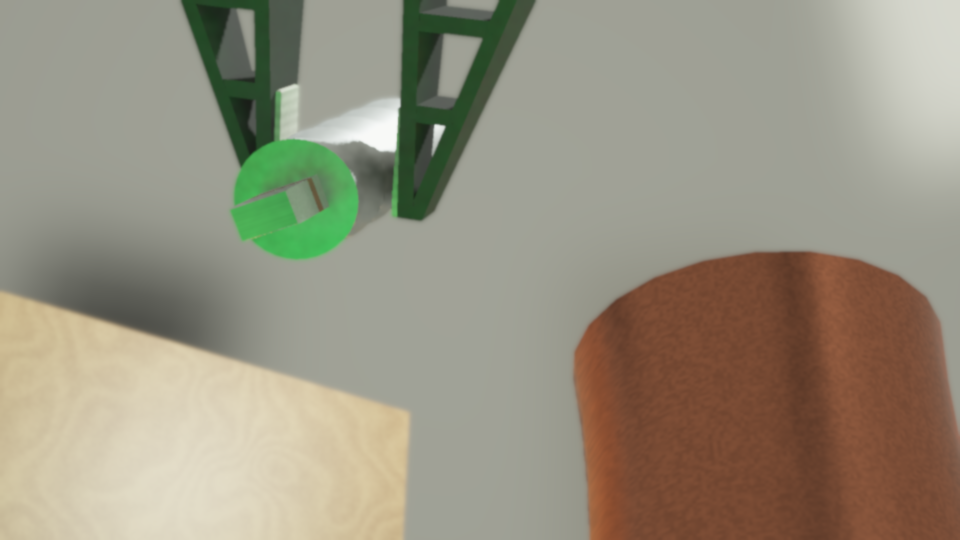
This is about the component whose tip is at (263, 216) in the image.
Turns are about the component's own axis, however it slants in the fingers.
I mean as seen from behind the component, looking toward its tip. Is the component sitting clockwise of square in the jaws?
yes
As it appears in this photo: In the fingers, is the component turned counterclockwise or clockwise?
counterclockwise
